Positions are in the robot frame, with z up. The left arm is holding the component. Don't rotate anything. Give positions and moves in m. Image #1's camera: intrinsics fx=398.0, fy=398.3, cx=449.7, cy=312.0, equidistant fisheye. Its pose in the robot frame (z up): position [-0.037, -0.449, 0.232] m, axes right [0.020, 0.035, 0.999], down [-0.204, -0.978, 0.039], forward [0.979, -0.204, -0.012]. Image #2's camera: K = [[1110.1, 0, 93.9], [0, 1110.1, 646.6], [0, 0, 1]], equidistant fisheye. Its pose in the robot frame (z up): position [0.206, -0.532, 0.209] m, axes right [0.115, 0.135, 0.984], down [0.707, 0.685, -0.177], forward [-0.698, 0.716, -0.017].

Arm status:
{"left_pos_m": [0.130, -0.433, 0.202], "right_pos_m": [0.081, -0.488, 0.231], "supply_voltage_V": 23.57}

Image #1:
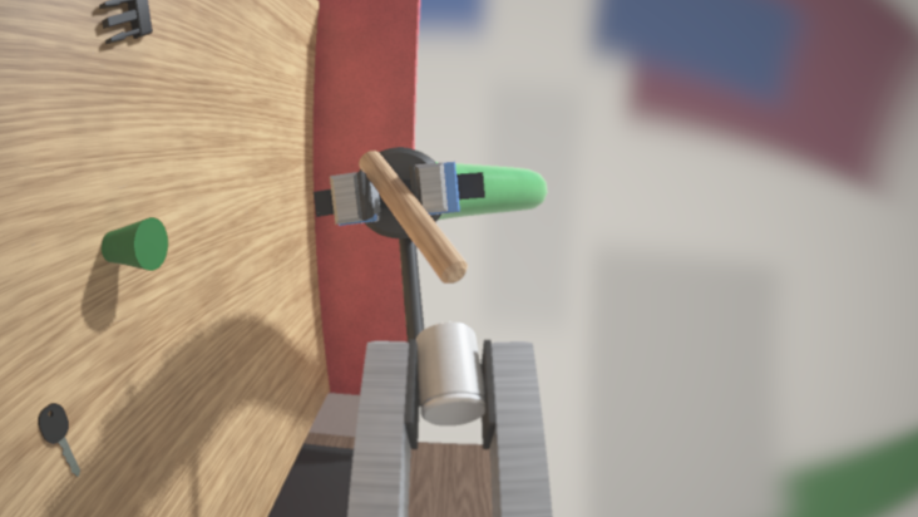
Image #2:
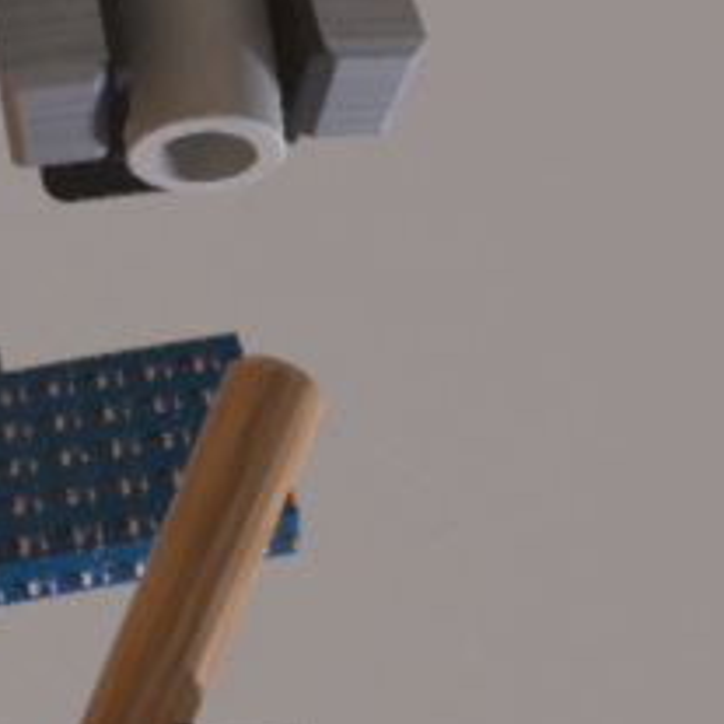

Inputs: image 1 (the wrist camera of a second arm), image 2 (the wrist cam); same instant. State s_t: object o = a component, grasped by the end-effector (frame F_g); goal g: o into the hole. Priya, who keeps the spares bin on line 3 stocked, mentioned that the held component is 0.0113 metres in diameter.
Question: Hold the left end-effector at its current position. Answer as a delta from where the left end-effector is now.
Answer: [0.000, 0.000, 0.000]
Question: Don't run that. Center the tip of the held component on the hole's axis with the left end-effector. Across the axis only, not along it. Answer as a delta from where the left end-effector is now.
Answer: [-0.001, 0.000, -0.007]
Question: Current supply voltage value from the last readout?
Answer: 23.57 V
